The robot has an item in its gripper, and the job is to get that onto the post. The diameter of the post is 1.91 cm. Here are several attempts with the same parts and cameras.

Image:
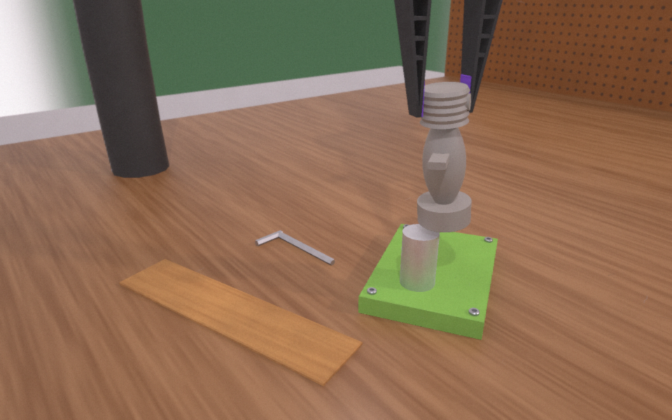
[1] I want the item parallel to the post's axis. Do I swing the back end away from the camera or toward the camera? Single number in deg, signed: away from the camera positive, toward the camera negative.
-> +4

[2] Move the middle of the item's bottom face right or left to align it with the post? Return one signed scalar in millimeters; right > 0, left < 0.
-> -11

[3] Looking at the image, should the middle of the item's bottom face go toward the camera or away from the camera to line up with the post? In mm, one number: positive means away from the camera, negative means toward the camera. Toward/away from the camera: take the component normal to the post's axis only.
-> -7

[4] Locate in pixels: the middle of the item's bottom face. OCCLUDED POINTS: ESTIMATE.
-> [443, 219]

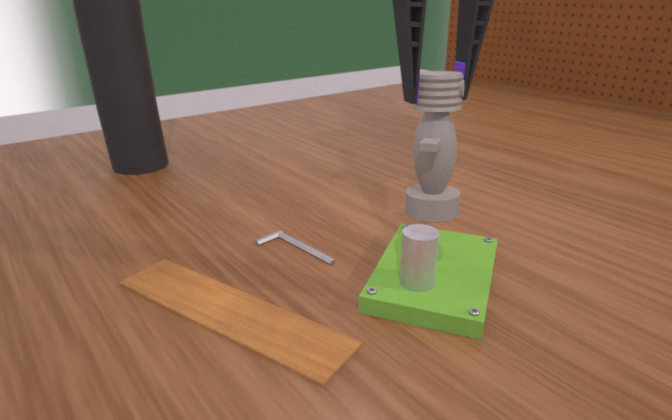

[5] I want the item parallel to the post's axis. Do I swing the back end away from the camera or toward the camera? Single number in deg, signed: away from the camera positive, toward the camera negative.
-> -3

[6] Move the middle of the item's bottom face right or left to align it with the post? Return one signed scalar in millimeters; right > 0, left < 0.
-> -5

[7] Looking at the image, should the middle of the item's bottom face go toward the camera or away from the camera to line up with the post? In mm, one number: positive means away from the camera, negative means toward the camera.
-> -2

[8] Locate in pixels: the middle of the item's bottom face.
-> [431, 212]

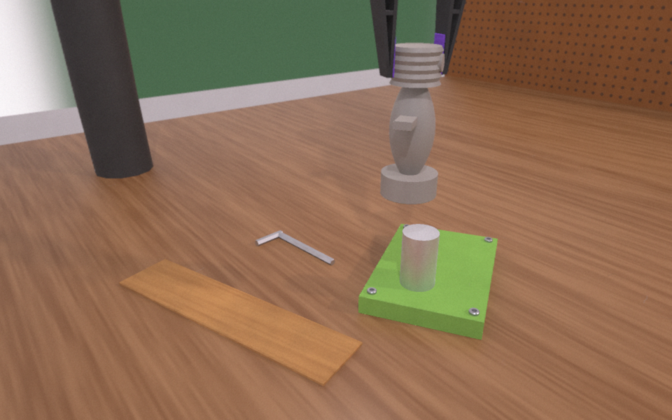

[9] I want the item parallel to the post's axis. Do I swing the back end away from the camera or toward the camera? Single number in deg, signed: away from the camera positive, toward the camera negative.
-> 0

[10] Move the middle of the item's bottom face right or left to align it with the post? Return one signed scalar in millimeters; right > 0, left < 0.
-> +8

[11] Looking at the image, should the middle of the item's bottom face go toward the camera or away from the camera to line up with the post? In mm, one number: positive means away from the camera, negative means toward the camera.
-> +6

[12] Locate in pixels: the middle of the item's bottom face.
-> [407, 193]

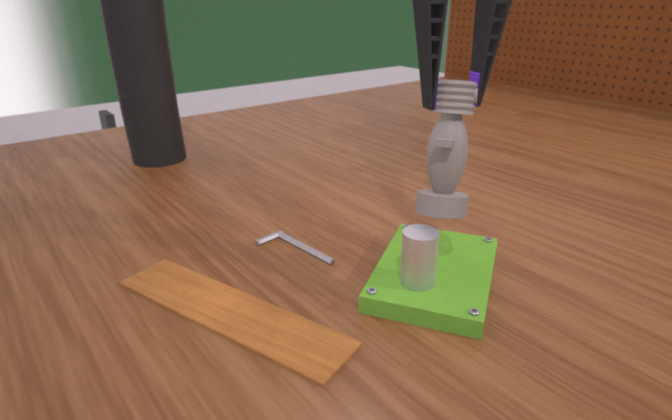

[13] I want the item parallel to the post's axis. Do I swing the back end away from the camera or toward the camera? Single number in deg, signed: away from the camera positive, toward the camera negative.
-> -13

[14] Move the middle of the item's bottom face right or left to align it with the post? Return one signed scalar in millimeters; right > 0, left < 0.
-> -9

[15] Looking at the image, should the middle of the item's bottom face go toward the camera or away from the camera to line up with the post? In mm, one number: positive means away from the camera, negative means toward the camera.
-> -16

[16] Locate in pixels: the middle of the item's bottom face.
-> [440, 213]

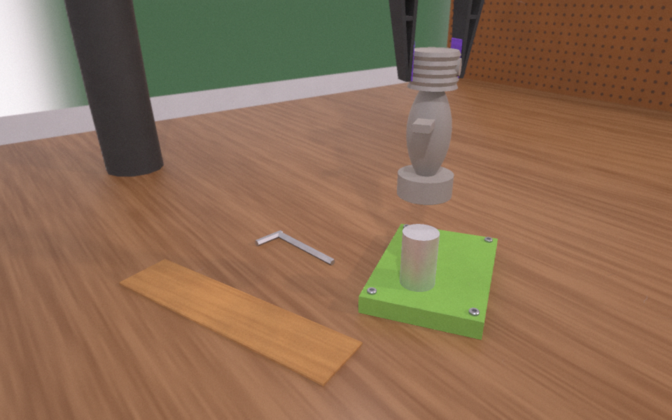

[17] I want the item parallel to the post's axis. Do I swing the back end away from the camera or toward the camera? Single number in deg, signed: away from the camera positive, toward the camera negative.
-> 0

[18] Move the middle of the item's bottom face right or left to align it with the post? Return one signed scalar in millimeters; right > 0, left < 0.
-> 0

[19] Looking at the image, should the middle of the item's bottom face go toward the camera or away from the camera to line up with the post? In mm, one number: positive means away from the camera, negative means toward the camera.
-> 0

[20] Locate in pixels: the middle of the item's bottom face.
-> [423, 194]

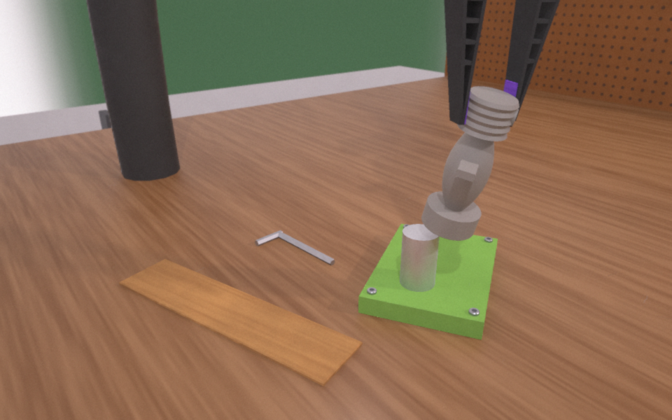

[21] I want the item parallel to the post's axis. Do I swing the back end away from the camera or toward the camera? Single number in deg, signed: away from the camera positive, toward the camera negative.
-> +7

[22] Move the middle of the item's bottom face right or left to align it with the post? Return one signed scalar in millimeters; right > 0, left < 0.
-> -13

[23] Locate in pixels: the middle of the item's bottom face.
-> [447, 224]
